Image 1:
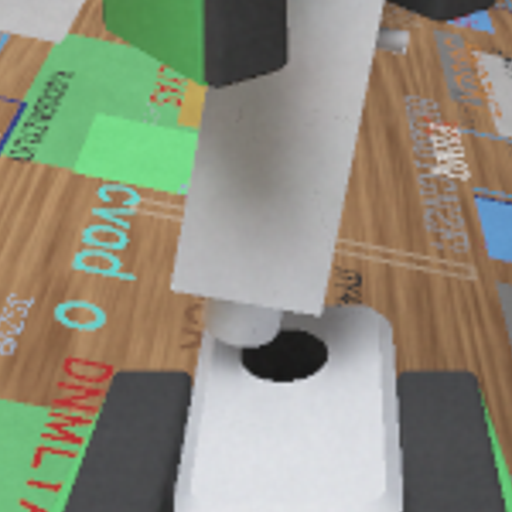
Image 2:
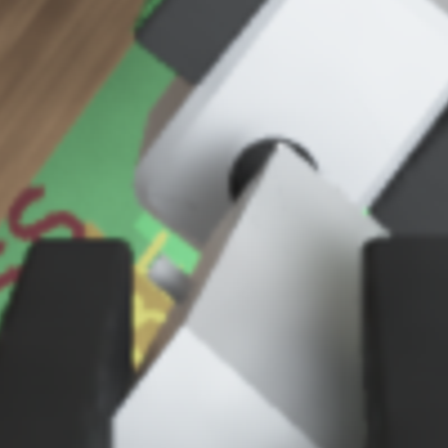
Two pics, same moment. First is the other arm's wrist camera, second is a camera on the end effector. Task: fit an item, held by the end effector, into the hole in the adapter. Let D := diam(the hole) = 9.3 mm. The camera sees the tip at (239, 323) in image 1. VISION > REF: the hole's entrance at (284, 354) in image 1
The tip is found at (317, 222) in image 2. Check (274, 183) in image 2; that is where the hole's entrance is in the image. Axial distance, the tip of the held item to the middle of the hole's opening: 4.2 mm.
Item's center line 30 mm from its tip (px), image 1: (291, 52)
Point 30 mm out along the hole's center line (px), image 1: (282, 82)
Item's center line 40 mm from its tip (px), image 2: (247, 399)
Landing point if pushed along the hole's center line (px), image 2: (317, 202)
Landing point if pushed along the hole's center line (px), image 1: (240, 360)
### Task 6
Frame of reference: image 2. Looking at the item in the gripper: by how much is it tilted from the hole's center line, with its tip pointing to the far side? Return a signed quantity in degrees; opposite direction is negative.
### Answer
6.7
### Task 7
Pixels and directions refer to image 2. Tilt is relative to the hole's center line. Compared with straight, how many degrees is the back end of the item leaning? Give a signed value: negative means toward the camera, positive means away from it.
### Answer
-6.7°
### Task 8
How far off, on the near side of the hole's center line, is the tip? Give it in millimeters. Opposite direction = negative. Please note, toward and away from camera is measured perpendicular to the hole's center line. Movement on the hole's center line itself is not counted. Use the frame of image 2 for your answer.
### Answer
-1.9
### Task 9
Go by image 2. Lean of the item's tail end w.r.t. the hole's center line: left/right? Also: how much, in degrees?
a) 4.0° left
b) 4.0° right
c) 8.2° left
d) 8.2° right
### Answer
c
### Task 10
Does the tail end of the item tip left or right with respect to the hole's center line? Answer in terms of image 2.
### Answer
Left
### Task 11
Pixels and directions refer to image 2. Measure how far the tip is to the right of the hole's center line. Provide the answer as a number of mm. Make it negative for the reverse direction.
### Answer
4.2
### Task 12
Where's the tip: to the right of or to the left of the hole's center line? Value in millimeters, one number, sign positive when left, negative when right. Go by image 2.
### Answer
-4.2
